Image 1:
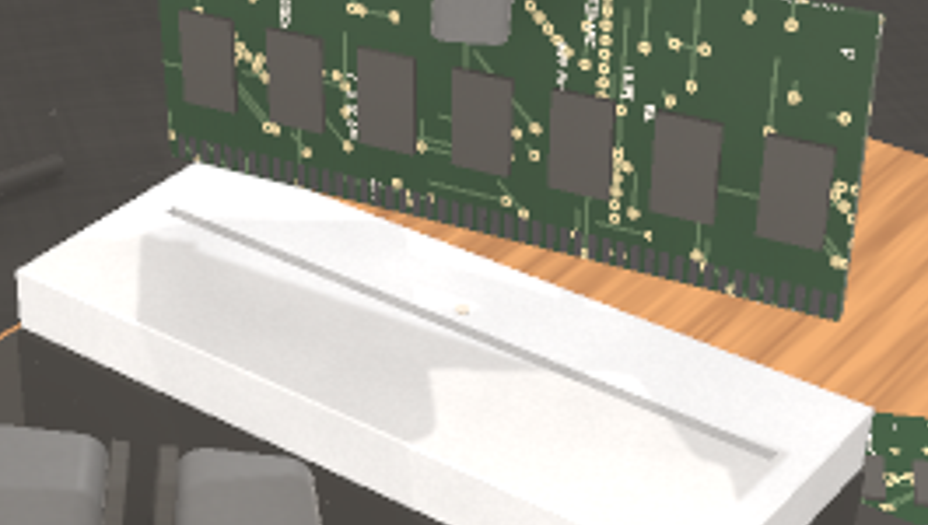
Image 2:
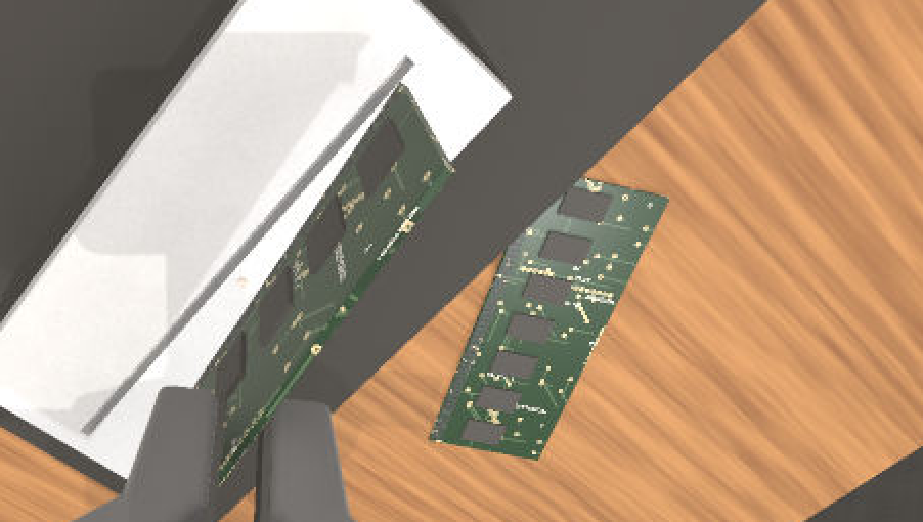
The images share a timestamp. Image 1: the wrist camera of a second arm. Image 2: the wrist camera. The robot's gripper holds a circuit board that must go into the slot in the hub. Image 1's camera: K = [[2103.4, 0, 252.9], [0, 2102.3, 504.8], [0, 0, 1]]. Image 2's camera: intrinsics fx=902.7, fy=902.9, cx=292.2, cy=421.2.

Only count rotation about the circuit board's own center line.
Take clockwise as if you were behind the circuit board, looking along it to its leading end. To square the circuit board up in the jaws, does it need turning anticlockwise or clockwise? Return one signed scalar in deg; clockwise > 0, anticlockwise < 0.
-25

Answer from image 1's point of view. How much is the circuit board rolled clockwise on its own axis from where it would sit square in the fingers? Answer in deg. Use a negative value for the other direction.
25

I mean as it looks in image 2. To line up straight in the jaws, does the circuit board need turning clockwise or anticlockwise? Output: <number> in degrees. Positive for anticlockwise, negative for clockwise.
25

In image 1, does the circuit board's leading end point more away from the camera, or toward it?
Away
